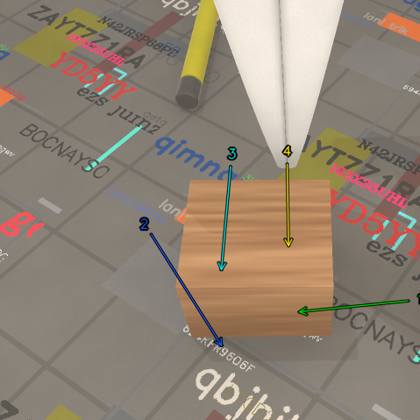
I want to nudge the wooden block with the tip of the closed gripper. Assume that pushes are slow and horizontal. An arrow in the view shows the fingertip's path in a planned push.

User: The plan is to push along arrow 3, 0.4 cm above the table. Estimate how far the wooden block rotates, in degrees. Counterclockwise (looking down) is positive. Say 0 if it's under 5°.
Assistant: 20
